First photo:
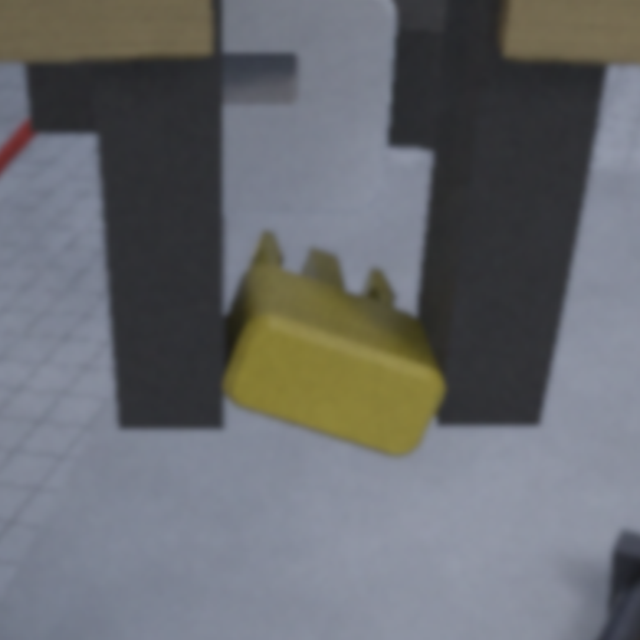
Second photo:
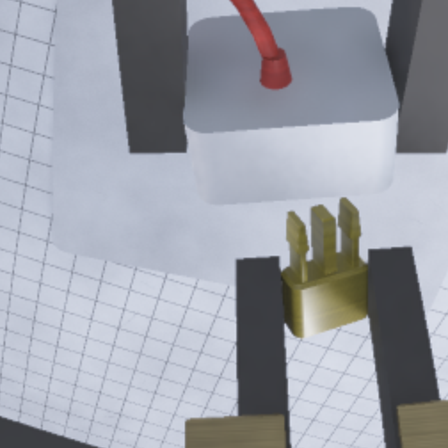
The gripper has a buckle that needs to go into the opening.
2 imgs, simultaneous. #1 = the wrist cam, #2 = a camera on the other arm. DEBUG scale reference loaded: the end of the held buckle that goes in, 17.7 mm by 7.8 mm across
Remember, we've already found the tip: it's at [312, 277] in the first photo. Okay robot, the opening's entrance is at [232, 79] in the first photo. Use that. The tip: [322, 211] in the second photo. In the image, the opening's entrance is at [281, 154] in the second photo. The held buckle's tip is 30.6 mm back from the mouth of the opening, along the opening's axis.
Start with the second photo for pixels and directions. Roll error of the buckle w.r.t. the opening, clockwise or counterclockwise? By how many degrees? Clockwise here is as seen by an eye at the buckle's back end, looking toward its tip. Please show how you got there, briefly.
Across its tip, its midline runs from [292, 219] to [352, 203]
Matched to the opening, that would run from [290, 213] to [355, 209]
So it's rolled about 20° clockwise
=> Clockwise, 20°
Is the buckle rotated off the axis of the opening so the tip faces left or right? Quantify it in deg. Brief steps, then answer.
Tip at [322, 211]
30 mm back along its center line: [325, 308]
If it were straight, that would be at [323, 284]
The difference has a component of 0.9 px right
At about 3.71 px/mm, that's 0.9 / 3.71 = 0.2 mm
Its back end leans asin(0.2 / 30) = 0° that way
=> 0°
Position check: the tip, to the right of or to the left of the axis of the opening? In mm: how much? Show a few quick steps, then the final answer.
Tip at [322, 211], opening at [281, 154]
Gap along the axis ≈ 30.6 mm
Pushed straight in, it lands at [321, 116]
Its miss has a component of 41.3 px right
Scale that way ≈ 4.77 px/mm
Offset = 41.3 / 4.77 = 8.7 mm
=> Right, 8.7 mm
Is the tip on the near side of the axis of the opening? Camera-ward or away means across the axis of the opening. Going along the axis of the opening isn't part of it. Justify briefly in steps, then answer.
The second photo: tip at [322, 211], opening at [281, 154]
The first photo: tip at [312, 277], opening at [232, 79]
Let g be the gap along the axis, d the offset away from the second photo's camera, and s the offset to the right in the second photo
s ≈ 8.7 mm
In the second photo it looks 14.5 mm out along the axis: 0.72 g - 0.7 d + 0.03 s = 14.5
In the first photo it looks 24.7 mm out along the axis: 0.49 g + 0.87 d = 24.7
Solving: g = 30.6 mm, d = 11.1 mm
=> No
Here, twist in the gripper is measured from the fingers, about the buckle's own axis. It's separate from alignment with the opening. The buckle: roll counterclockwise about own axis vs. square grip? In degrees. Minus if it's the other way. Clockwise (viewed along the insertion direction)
-20
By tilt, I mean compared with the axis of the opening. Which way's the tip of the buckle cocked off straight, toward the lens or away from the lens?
Away
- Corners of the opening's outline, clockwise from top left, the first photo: [163, 53], [300, 52], [299, 104], [165, 105]
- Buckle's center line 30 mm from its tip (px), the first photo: [332, 377]
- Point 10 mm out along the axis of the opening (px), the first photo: [234, 116]
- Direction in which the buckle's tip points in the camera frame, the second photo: [-0.09, -0.86, -0.50]
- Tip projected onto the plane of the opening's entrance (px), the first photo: [298, 144]
